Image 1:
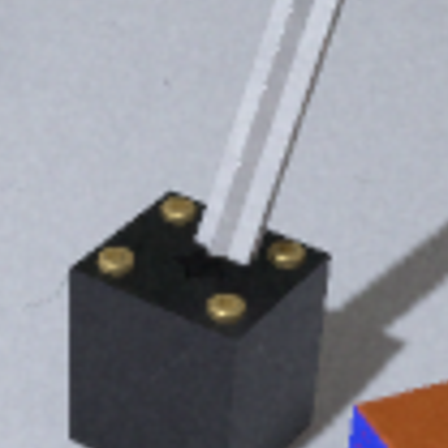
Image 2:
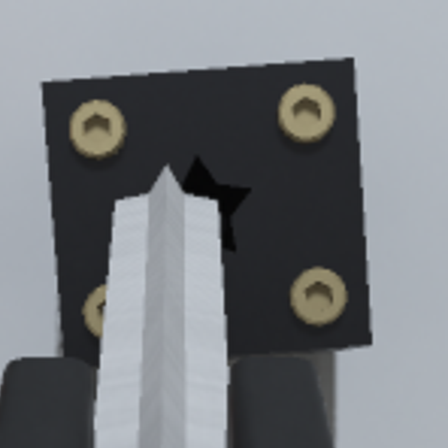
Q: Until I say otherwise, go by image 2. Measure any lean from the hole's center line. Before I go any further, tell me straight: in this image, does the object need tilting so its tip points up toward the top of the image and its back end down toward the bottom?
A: No
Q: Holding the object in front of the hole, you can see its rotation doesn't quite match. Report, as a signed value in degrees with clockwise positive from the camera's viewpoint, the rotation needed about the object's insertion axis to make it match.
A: -4.4 degrees
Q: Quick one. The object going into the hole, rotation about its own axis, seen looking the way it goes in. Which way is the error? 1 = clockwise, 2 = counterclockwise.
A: 1
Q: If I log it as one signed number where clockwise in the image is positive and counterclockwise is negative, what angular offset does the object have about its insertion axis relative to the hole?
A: 4.4°
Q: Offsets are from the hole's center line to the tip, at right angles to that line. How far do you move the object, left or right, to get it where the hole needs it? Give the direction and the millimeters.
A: 3.6 mm right
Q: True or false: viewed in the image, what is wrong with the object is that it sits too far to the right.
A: False
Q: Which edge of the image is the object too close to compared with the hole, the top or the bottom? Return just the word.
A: bottom
